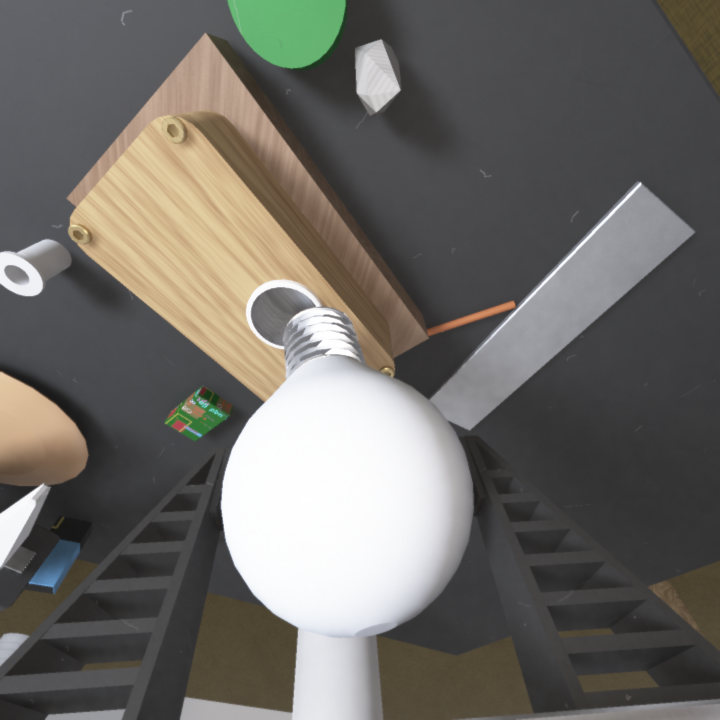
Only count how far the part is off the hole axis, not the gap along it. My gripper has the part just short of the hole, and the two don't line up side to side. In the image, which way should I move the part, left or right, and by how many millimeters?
Left, 13.3 mm

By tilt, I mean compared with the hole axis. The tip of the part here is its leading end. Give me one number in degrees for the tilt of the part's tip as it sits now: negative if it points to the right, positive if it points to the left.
+13°

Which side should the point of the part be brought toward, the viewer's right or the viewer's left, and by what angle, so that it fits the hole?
The viewer's right, 13°

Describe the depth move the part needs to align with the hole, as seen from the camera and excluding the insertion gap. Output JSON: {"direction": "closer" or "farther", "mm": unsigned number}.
{"direction": "farther", "mm": 4.3}

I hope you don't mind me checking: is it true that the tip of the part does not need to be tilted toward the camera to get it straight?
Yes
